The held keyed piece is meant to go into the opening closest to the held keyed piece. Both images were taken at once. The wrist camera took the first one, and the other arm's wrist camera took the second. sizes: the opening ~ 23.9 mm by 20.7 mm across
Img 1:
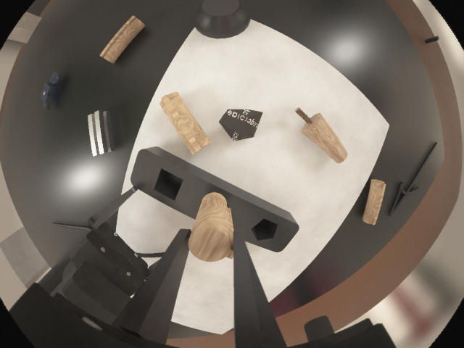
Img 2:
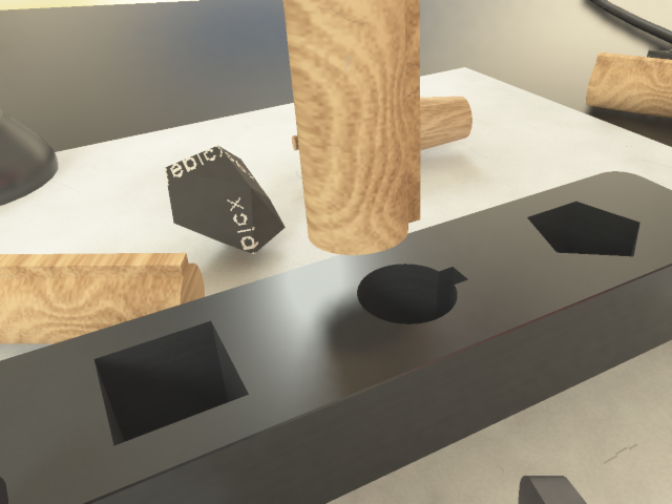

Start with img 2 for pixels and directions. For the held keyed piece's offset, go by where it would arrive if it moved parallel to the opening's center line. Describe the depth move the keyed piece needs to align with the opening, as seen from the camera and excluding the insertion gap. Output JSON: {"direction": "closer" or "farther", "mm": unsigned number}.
{"direction": "closer", "mm": 4.4}

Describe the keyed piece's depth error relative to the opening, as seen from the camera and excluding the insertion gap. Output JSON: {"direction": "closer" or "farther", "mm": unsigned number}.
{"direction": "farther", "mm": 4.4}

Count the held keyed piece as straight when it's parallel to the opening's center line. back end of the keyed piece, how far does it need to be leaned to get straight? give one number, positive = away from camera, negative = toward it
-5°

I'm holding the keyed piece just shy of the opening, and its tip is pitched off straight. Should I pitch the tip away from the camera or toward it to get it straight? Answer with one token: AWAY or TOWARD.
AWAY

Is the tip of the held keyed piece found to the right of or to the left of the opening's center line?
Left

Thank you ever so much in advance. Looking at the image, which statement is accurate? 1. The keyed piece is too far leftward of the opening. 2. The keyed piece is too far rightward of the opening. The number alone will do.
1

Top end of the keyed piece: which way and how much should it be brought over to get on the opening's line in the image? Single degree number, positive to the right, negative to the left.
2°

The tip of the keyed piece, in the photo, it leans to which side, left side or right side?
right
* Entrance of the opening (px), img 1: (217, 209)
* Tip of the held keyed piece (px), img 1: (214, 204)
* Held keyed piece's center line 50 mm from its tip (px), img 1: (210, 238)
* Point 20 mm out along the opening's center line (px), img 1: (215, 221)
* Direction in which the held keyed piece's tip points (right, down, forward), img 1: [-0.06, -0.17, 0.98]
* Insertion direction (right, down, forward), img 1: [0.00, -0.25, 0.97]
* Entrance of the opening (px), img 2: (406, 291)
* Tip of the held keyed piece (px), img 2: (358, 231)
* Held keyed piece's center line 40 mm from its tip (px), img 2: (345, 20)
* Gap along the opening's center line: 12.0 mm
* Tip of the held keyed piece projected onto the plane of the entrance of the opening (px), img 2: (359, 279)
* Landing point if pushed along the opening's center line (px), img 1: (215, 198)

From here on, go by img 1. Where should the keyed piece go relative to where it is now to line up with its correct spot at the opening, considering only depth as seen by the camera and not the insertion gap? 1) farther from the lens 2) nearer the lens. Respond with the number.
1

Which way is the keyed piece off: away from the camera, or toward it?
toward
